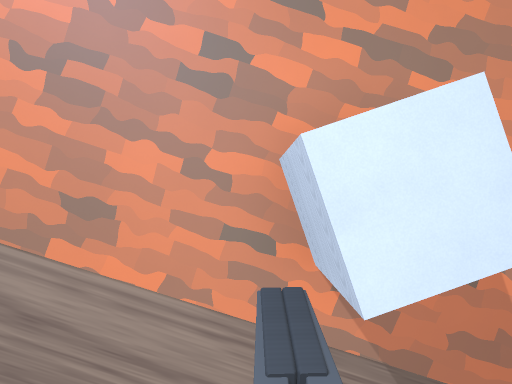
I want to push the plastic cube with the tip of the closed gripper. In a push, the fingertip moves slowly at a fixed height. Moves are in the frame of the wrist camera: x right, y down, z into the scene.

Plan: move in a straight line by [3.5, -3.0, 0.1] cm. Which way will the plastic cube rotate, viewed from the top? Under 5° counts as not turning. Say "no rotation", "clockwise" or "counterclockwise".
no rotation

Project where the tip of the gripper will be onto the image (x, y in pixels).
[382, 220]

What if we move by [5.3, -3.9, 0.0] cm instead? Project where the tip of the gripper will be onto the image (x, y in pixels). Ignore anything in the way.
[435, 194]

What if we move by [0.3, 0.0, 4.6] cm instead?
[277, 269]
